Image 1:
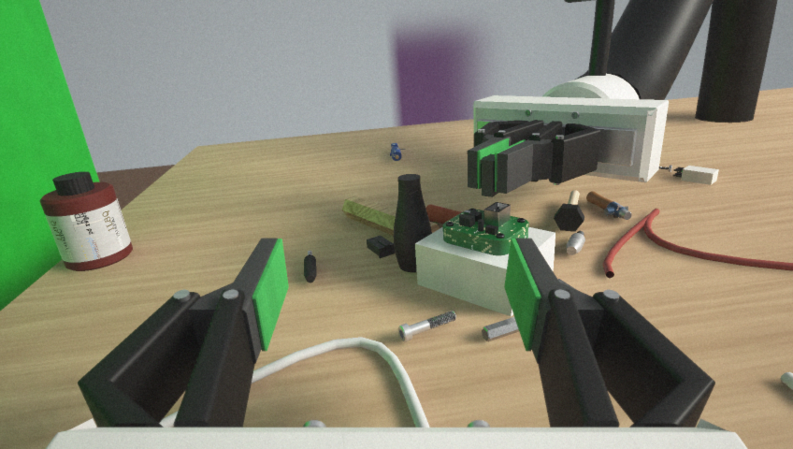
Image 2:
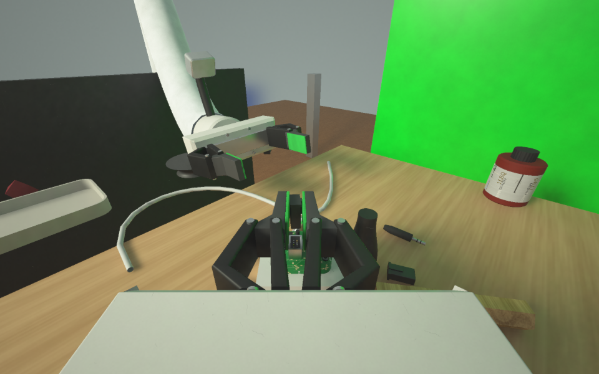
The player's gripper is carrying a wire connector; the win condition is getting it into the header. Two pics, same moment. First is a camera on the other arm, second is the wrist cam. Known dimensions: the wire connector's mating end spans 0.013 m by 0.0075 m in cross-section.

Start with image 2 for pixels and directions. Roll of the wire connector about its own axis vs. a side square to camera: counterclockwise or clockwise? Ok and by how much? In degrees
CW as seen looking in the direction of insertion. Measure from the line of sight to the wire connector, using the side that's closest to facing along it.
5° counterclockwise
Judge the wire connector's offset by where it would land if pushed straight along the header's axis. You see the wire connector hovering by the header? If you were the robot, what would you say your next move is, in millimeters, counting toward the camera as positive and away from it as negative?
+8 mm
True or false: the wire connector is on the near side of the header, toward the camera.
False
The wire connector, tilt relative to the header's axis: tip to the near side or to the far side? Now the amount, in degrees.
0°
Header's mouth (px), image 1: x=497, y=207
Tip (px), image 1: x=491, y=193
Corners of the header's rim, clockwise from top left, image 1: x=486, y=209, x=496, y=202, x=507, y=204, x=497, y=211
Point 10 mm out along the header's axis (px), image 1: x=497, y=191
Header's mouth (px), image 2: x=295, y=242
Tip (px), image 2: x=295, y=223
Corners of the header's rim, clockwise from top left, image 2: x=290, y=236, x=300, y=236, x=300, y=248, x=290, y=248
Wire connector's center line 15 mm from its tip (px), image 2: x=295, y=207
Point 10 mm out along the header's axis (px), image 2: x=295, y=231
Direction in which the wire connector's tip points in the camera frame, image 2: [0.00, 0.88, 0.48]
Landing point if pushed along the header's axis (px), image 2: x=295, y=235
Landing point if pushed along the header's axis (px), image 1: x=491, y=211
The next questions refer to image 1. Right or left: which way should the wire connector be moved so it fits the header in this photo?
right
